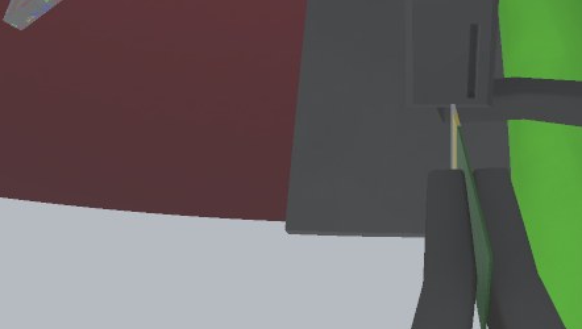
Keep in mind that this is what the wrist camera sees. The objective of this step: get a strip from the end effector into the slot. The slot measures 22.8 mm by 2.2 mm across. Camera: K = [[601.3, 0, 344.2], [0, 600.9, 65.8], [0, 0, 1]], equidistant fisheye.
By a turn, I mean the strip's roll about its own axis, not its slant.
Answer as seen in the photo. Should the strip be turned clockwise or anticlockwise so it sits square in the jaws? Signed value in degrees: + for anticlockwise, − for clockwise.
-2.3
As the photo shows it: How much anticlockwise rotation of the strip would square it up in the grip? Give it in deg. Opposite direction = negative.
-2.3
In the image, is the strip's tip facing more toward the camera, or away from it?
away
